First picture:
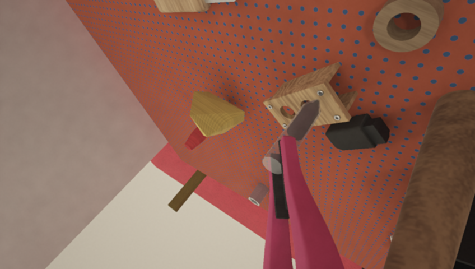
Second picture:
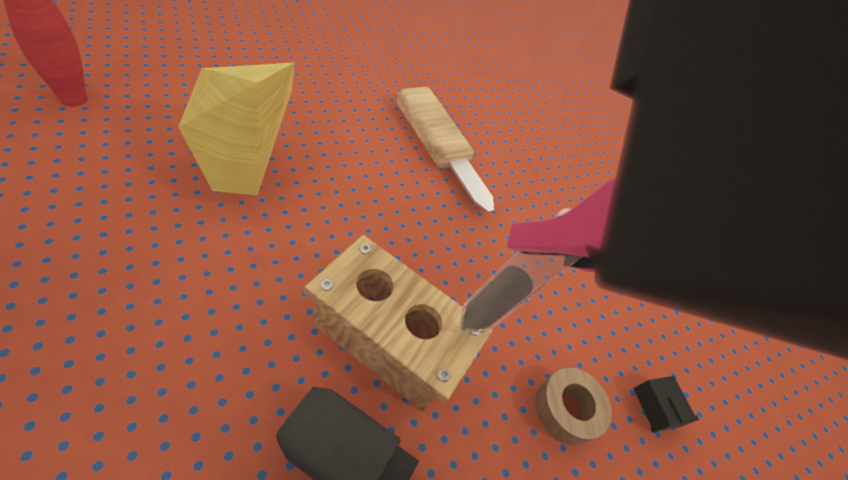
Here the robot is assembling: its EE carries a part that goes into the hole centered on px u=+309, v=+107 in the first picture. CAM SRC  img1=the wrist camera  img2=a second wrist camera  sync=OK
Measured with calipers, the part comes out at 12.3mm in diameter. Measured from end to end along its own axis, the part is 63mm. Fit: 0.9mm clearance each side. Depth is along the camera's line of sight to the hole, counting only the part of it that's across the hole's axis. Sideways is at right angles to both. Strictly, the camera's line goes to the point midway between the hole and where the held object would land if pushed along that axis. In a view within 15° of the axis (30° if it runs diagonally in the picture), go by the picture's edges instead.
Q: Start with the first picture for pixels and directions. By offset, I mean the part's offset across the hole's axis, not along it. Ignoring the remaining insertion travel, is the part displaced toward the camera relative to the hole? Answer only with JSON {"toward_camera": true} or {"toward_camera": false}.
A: {"toward_camera": true}
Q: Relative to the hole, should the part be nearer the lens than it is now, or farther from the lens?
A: Farther
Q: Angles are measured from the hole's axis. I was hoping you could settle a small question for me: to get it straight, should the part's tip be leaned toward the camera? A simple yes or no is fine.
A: Yes
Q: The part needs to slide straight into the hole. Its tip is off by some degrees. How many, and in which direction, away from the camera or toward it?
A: 10 degrees, away from the camera.
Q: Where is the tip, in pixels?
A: (317, 100)
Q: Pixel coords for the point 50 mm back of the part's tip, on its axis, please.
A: (283, 149)
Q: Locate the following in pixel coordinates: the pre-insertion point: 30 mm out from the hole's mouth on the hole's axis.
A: (288, 137)
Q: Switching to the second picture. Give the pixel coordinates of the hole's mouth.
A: (423, 321)
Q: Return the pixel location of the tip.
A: (463, 328)
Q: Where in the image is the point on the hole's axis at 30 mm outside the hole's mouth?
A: (446, 278)
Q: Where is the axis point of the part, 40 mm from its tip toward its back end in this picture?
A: (526, 272)
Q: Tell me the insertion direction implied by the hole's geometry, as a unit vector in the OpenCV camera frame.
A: [-0.23, 0.59, 0.77]
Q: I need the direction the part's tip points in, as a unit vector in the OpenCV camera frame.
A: [-0.40, 0.55, 0.73]
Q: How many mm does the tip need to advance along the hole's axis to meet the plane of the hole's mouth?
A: 2.9 mm
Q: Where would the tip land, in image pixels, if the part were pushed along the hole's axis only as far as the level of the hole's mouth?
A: (460, 332)
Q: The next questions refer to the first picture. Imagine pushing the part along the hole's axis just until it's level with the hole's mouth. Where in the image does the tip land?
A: (319, 98)
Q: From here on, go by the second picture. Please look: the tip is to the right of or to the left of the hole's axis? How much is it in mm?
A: Right, 13.3 mm
